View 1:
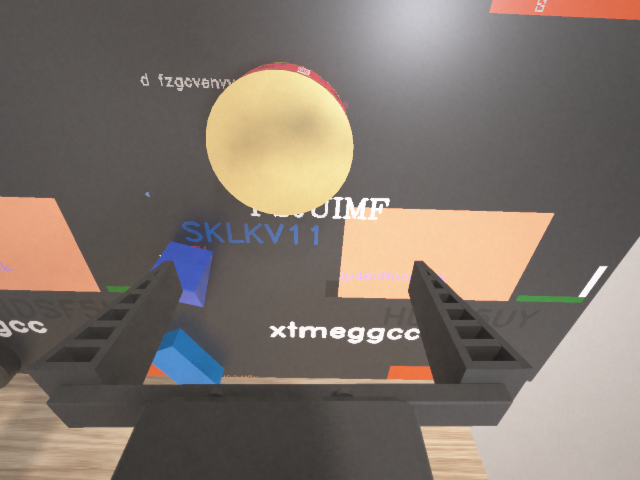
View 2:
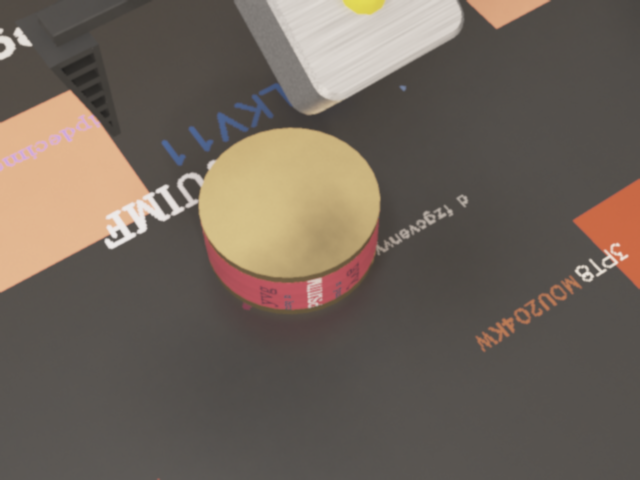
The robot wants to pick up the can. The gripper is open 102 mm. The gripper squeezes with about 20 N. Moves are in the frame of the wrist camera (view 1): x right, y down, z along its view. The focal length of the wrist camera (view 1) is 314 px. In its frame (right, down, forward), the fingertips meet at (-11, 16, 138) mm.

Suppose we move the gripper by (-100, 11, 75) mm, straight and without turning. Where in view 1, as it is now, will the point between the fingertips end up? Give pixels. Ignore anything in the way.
(155, 280)

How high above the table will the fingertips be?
54 mm

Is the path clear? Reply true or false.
true
